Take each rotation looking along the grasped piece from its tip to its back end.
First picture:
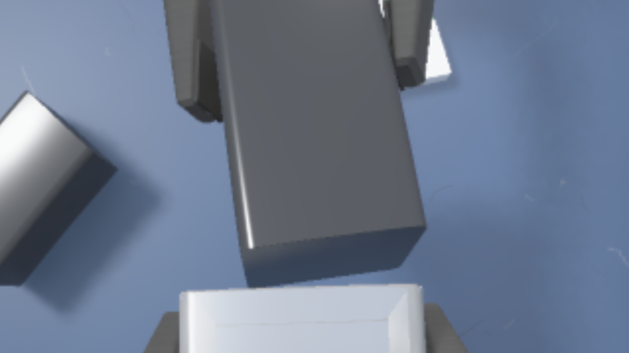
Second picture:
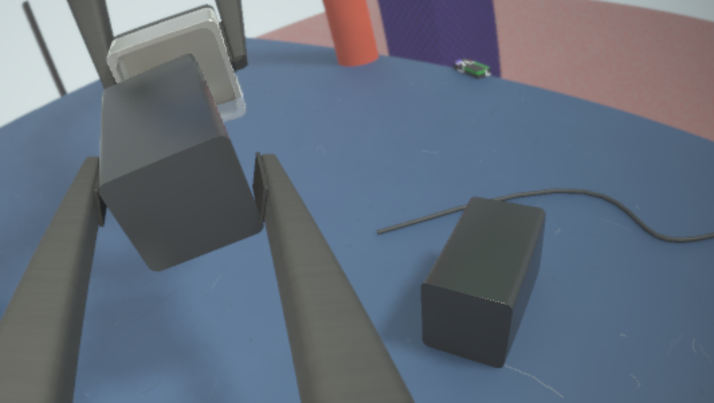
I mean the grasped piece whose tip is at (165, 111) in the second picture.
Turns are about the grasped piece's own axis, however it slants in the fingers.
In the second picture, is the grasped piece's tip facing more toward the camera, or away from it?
away
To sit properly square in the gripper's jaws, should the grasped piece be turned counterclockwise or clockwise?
counterclockwise
